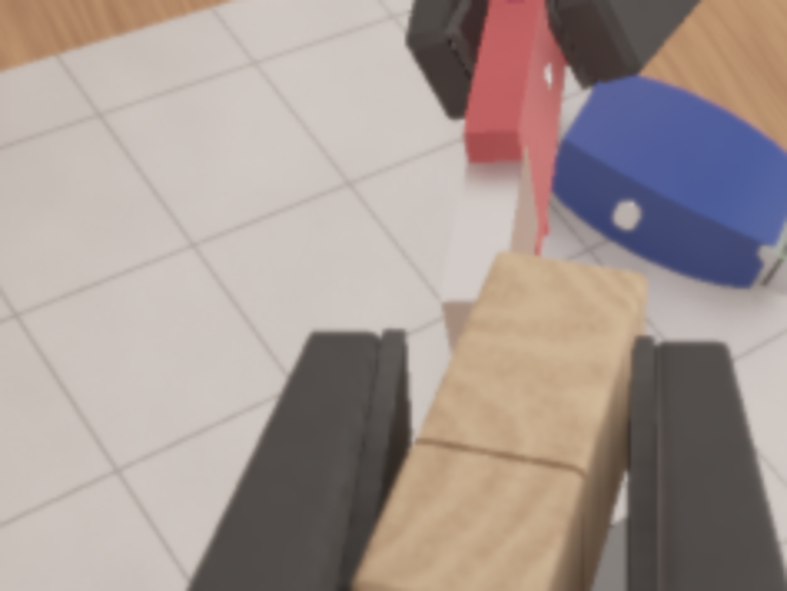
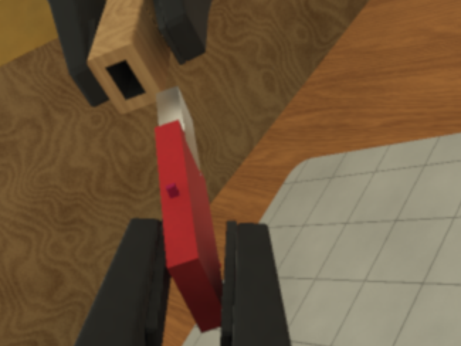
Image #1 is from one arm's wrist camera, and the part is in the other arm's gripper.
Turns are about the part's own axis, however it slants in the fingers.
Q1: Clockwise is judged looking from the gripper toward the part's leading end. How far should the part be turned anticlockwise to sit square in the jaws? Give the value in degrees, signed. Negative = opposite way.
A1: -19
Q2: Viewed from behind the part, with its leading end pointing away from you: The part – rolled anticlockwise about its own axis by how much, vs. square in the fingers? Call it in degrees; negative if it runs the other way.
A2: 19
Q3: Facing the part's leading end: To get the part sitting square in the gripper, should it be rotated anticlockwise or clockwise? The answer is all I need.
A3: anticlockwise
